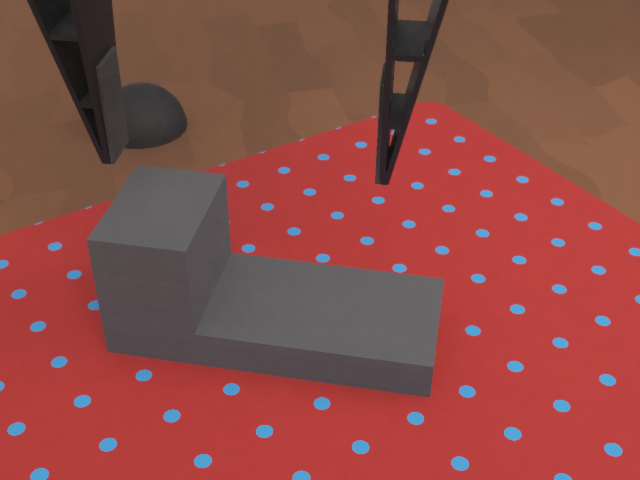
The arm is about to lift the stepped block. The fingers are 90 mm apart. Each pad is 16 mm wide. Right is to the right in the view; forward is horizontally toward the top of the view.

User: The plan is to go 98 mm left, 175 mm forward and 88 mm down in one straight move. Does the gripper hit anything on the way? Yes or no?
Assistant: No
